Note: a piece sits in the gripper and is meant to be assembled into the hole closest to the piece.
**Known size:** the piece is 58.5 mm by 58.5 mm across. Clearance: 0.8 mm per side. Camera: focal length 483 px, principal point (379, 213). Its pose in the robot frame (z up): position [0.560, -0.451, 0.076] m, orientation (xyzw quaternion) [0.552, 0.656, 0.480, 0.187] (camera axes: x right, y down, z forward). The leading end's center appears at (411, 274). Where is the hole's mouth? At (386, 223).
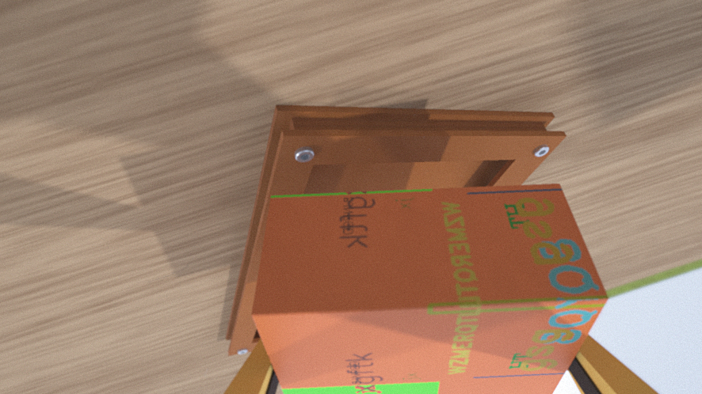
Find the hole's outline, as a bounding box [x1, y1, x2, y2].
[274, 159, 515, 278]
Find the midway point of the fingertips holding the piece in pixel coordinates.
(415, 323)
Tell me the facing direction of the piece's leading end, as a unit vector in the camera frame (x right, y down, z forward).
[-0.04, -0.73, 0.68]
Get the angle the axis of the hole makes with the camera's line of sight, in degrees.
63°
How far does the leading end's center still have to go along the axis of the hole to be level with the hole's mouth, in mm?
25.4 mm
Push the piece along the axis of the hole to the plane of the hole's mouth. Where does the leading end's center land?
(382, 190)
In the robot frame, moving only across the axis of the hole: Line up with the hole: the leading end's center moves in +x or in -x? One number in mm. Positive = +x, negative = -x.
18.0
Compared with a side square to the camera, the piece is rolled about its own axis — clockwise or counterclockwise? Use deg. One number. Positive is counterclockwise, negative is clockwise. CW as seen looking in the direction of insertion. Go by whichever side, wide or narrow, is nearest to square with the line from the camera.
-5
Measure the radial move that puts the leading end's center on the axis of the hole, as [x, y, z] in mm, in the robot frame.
[18.0, 7.8, 0.0]
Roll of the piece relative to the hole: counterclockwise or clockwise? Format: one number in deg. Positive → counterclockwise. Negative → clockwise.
19
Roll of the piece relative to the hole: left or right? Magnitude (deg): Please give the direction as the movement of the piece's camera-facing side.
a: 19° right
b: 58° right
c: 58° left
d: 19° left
d
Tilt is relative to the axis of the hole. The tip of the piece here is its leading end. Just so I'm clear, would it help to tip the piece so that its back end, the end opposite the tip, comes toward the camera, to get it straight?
No
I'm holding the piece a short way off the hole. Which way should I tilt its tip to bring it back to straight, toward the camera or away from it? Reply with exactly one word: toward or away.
toward
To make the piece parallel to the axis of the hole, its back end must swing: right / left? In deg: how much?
right, 11°
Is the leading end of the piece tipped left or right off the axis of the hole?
right
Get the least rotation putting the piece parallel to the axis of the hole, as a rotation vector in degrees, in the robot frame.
[-18, 9, 0]
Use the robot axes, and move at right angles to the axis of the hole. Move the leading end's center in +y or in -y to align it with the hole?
+y
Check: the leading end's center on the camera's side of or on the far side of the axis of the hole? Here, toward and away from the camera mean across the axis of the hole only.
camera's side
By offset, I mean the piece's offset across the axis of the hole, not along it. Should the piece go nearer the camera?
No
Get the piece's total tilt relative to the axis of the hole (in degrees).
20°
